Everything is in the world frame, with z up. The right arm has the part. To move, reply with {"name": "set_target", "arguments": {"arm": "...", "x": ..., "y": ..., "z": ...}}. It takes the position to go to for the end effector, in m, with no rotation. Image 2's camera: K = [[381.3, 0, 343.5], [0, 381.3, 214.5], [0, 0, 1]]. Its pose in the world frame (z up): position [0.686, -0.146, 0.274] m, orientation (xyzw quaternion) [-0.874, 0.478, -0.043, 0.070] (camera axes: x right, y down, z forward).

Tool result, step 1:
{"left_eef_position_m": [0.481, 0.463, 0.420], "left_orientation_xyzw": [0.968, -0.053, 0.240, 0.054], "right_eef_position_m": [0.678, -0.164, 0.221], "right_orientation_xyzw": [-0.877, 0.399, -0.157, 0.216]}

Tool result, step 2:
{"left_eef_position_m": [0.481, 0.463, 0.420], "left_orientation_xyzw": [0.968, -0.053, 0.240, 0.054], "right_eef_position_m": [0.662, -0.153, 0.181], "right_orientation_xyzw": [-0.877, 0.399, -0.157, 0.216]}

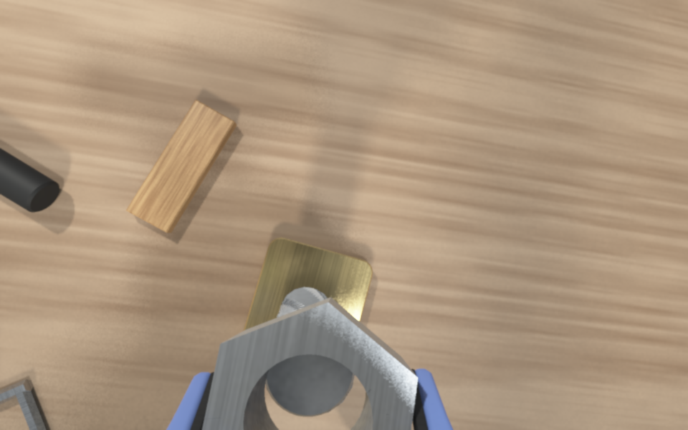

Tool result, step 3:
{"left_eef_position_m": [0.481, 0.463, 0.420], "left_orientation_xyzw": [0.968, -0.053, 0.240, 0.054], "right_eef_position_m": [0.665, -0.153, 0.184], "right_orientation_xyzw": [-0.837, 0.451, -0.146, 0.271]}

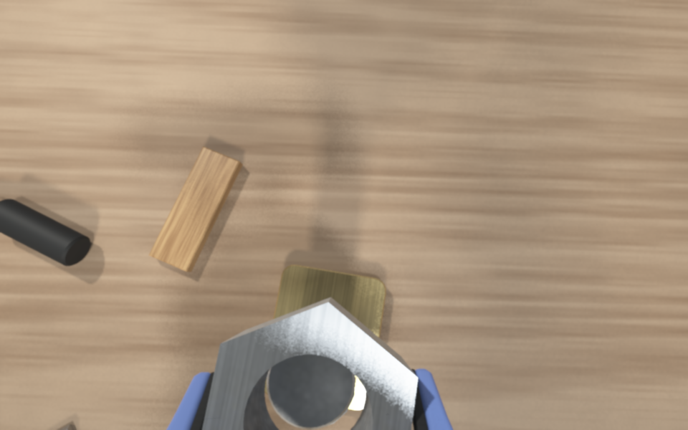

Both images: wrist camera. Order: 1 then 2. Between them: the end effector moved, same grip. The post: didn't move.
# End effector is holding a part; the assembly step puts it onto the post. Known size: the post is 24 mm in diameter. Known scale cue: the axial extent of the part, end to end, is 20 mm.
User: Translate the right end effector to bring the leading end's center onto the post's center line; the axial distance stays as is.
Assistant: {"name": "set_target", "arguments": {"arm": "right", "x": 0.664, "y": -0.152, "z": 0.184}}
